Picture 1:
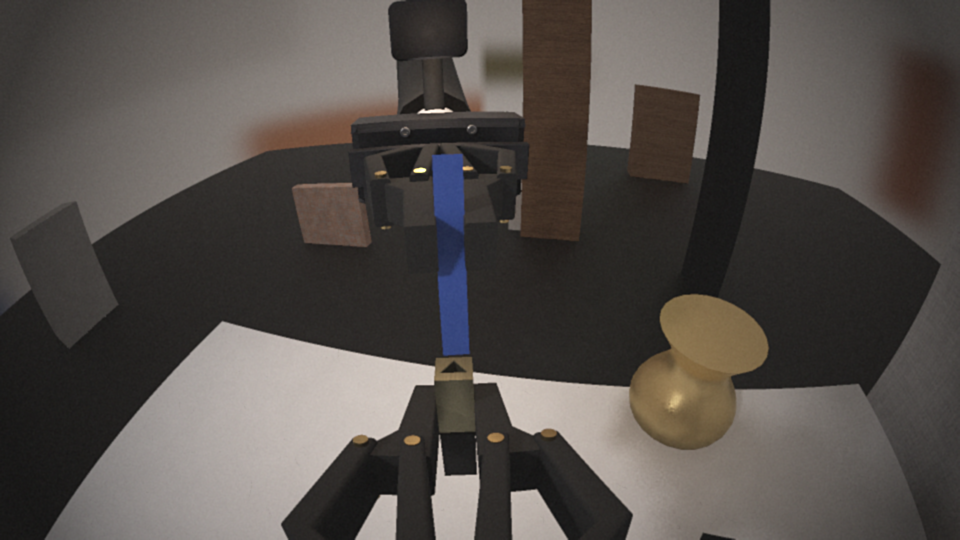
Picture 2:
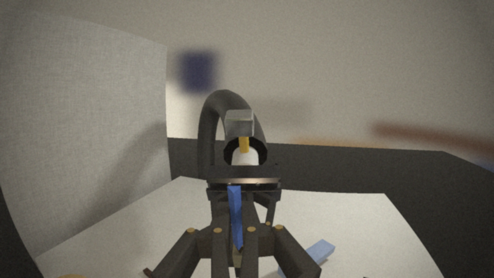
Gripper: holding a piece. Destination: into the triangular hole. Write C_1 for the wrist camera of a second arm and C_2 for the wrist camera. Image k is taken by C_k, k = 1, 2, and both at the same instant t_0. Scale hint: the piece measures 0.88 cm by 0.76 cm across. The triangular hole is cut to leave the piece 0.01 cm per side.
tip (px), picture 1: (455, 350)
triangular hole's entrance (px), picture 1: (453, 368)
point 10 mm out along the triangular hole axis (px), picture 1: (452, 343)
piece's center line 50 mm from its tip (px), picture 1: (448, 203)
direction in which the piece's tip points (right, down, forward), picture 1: [0.02, 0.95, 0.30]
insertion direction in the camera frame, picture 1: [0.02, 0.95, 0.30]
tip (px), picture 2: (238, 245)
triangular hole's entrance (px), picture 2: (240, 248)
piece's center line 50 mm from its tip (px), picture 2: (235, 205)
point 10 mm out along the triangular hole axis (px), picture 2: (239, 242)
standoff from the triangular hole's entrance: 6.5 mm
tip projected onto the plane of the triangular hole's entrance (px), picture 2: (238, 249)
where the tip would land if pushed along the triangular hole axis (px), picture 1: (456, 366)

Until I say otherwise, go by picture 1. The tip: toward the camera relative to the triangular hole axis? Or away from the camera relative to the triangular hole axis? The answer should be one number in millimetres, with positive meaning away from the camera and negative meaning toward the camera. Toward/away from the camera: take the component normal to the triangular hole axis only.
0.9

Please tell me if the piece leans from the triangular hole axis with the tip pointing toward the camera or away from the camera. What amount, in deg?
0°

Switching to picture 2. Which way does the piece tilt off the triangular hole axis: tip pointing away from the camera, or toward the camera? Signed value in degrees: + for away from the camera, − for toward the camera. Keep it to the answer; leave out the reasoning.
0
